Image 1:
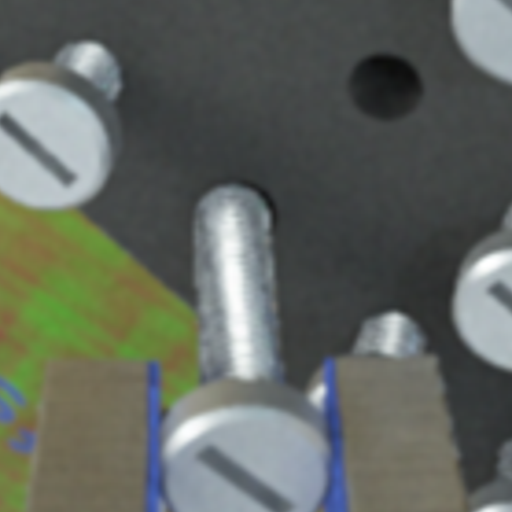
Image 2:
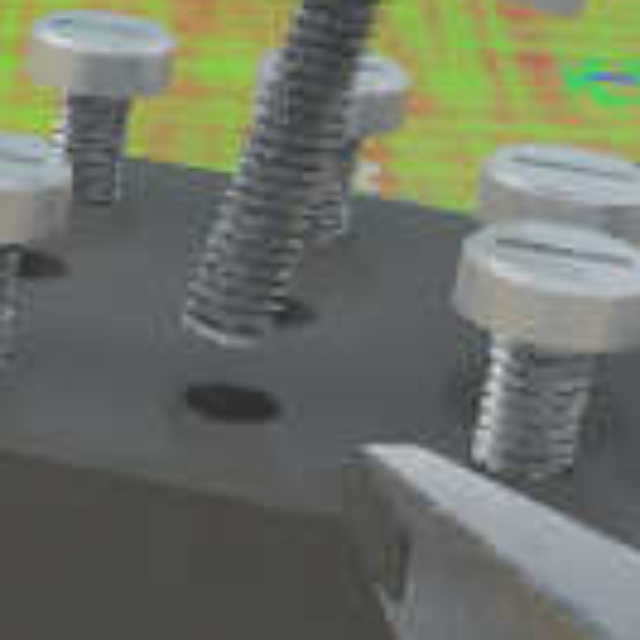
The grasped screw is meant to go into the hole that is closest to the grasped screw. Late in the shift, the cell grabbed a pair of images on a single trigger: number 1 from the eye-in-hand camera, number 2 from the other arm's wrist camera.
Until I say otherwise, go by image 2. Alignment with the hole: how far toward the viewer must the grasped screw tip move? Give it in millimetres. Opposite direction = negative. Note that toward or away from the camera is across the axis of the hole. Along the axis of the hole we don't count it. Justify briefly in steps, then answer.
Image 2: tip at (223, 334), hole at (232, 403)
Image 1: tip at (231, 214), hole at (242, 212)
Let g be the gap along the axis, d the offset away from image 2's camera, and s the offset to the right in image 2
s ≈ -1.6 mm
In image 2 it looks 5.6 mm out along the axis: 0.92 g + 0.39 d = 5.6
In image 1 it looks 0.6 mm out along the axis: 0.54 g - 0.81 d + 0.23 s = 0.6
Solving: g = 5.1 mm, d = 2.2 mm
=> +2.2
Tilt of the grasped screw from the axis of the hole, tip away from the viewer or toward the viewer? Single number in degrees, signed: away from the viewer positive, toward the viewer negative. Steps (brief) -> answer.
If it were straight, the grasped screw would be seen about 68° from end-on
It's seen about 78° from end-on
Its rear end leans 78 - 68 = 10° away from the viewer, so its tip points toward the viewer
=> -10
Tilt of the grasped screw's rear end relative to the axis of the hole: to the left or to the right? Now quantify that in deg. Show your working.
Tip at (223, 334)
20 mm back along its center line: (301, 111)
If it were straight, that would be at (257, 109)
The difference has a component of 44.3 px to the right
At about 12.43 px/mm, that's 44.3 / 12.43 = 3.6 mm
Its rear end leans asin(3.6 / 20) = 10° that way, so its tip points to the left
=> Right, 10°
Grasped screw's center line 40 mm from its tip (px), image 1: (243, 427)
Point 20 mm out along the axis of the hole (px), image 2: (267, 180)
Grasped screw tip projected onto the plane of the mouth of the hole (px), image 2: (214, 389)
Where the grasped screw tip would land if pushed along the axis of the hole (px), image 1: (241, 192)
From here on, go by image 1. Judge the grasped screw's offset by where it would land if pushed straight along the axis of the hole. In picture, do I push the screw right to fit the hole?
Yes
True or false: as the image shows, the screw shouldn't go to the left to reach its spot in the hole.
True
